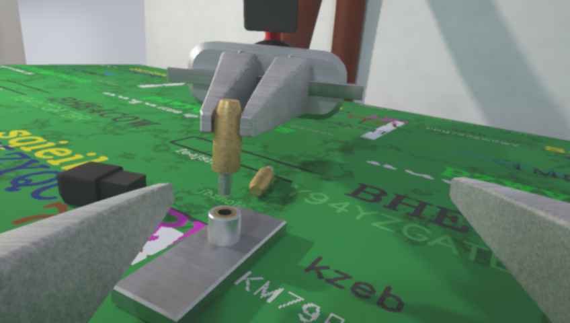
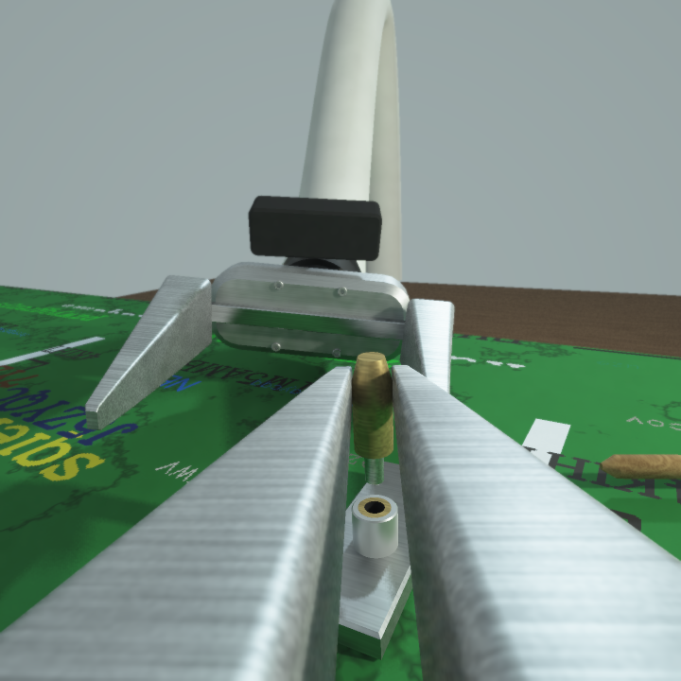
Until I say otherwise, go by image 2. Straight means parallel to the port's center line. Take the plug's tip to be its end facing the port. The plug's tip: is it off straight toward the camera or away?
Away, by 3°.
